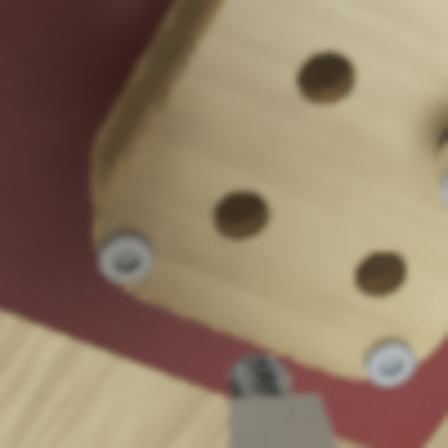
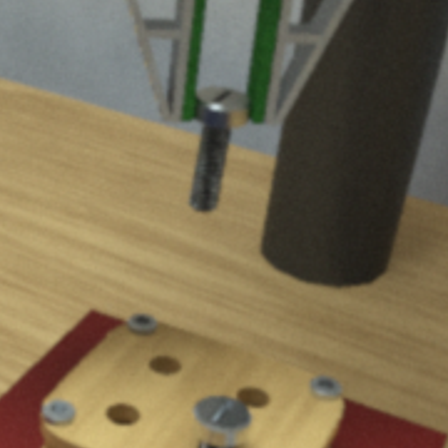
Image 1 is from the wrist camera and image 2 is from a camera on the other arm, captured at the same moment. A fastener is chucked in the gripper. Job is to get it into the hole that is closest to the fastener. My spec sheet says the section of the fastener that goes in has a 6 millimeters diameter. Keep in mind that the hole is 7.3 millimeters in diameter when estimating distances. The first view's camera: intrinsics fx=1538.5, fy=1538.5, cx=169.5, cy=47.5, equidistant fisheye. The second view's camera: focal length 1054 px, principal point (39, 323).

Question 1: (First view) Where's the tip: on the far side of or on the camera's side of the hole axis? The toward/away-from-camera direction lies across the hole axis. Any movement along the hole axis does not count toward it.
camera's side
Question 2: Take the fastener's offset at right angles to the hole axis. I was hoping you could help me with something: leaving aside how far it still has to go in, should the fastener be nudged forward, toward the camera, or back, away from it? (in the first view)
back
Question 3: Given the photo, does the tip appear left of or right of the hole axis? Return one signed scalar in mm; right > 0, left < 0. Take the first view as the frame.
-2.6
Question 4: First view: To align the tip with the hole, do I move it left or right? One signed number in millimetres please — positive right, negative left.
2.6
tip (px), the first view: (256, 375)
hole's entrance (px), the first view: (241, 215)
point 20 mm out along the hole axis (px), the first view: (264, 305)
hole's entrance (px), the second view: (165, 365)
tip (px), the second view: (202, 206)
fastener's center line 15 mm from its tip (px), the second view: (215, 137)
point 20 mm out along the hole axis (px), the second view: (175, 288)
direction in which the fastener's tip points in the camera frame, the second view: [-0.08, 0.83, 0.56]
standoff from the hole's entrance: 37.8 mm
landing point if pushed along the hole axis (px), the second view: (180, 357)
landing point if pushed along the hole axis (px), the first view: (213, 191)
